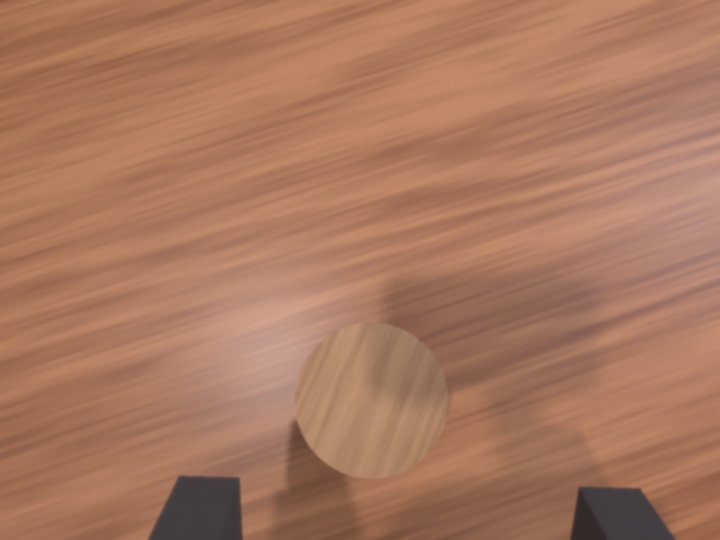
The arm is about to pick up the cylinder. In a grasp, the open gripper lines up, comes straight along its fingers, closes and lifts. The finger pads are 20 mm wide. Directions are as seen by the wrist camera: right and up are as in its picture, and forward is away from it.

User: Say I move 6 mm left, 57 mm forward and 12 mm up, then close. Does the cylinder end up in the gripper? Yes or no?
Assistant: Yes

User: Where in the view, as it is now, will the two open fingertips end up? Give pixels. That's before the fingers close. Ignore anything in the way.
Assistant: [261, 394] and [478, 400]

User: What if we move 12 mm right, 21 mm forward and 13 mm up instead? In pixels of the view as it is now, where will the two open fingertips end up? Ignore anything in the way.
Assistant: [312, 420] and [587, 428]

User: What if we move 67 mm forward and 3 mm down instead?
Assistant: [286, 434] and [490, 439]

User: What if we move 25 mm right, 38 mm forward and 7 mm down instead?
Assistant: [367, 479] and [611, 486]

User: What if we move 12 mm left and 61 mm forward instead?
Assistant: [247, 429] and [458, 434]

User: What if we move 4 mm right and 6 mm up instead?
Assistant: [264, 487] and [592, 496]

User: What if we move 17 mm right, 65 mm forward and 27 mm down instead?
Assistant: [338, 511] and [545, 517]
